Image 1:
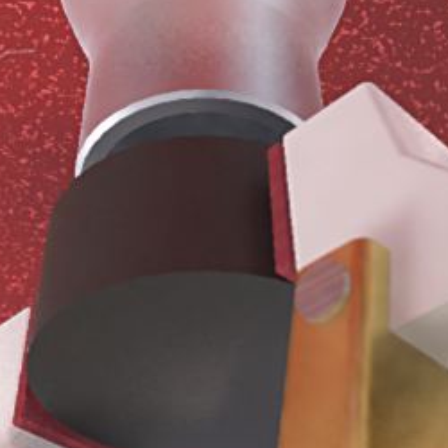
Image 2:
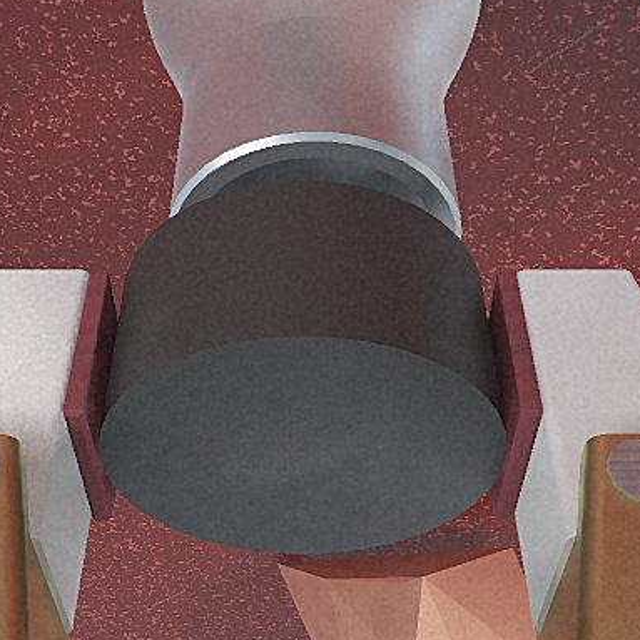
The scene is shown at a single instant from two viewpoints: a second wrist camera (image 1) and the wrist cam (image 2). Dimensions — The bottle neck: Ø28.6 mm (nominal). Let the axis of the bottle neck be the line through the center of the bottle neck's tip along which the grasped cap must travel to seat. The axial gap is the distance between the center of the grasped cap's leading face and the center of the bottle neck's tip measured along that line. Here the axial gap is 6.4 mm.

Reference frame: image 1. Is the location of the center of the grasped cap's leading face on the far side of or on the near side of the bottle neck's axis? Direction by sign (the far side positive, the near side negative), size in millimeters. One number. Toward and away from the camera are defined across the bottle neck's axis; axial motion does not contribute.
1.6

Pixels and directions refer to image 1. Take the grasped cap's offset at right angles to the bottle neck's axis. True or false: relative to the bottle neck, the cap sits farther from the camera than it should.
True

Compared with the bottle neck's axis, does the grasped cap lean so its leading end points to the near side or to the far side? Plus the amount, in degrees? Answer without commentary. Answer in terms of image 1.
0°
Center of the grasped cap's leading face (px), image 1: (203, 243)
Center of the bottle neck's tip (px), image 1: (203, 188)
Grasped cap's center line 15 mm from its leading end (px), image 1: (204, 368)
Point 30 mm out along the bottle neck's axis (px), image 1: (204, 446)
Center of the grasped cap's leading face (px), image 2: (303, 304)
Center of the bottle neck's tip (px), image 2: (314, 244)
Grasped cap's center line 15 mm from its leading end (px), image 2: (303, 447)
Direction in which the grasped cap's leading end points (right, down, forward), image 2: [0.00, -0.68, 0.73]
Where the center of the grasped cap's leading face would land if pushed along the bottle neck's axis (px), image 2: (303, 252)
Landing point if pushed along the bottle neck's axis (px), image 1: (203, 198)
